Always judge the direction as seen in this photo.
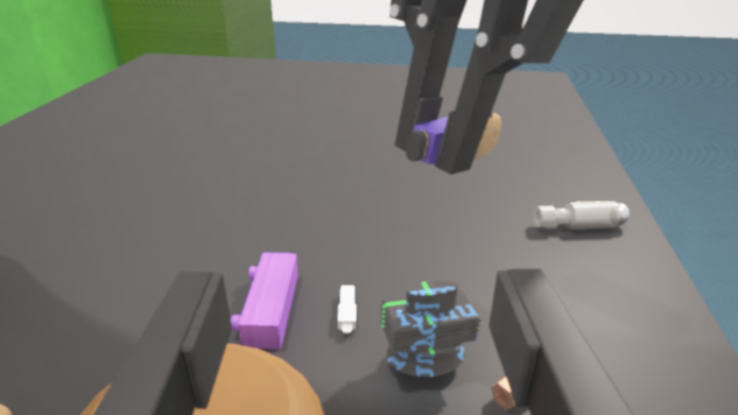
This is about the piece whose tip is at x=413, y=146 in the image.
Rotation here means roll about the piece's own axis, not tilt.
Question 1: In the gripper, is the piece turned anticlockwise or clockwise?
Anticlockwise
